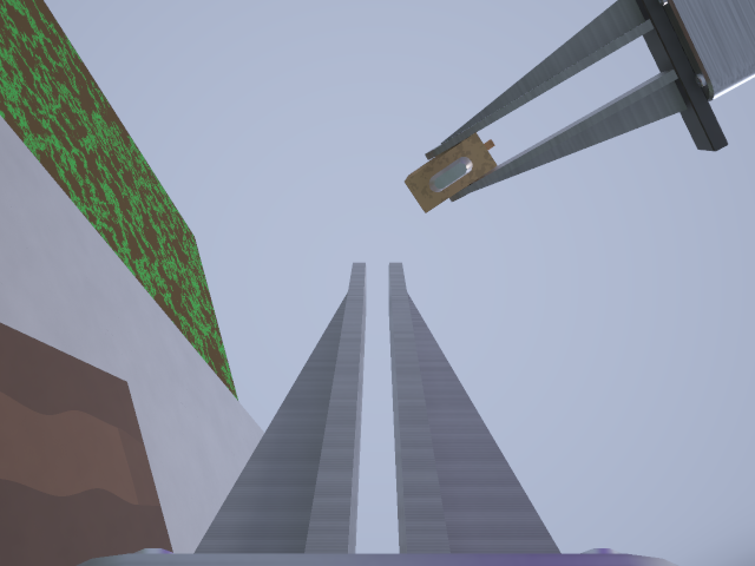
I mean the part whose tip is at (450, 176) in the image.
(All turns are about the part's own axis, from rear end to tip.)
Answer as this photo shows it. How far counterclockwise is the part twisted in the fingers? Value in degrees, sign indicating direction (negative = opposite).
4

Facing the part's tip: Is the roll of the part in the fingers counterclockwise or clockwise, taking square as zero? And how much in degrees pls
counterclockwise, 4°
